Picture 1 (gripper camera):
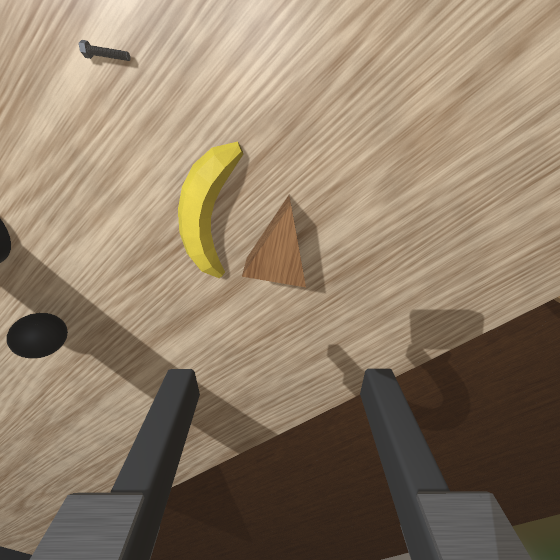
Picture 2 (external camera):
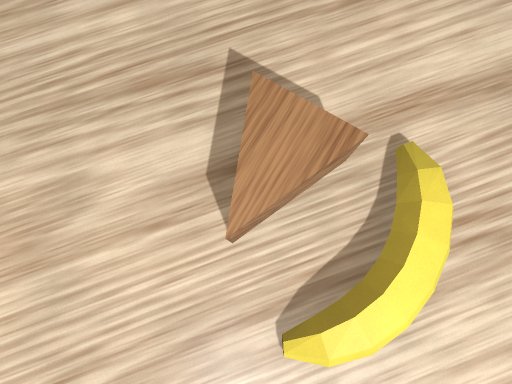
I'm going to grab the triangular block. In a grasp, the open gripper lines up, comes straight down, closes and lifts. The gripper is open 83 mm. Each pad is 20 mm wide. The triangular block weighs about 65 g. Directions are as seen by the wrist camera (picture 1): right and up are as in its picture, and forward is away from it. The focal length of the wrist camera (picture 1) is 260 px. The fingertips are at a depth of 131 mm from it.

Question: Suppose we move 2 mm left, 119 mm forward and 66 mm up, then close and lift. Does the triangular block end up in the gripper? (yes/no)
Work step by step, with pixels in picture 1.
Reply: Open fingertips: [234, 264] and [320, 264]
Their height above the table: 39 mm
Way in: clear.
The fingers overlap it by 5 mm from their tips.
Width at the pads: 56 mm
Once gripped, the pads press on it about 25° from head-on.
Weight: about 65 g
Center of mass: [279, 249], 10 mm horizontally from the middle of where it's gripped
The pads can hold that.
Answer: yes

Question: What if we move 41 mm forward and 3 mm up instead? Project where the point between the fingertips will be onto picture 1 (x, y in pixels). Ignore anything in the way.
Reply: [279, 352]

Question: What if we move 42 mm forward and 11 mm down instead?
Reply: [279, 373]

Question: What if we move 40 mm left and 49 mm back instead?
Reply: [152, 442]

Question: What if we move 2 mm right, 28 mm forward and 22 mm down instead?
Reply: [283, 400]
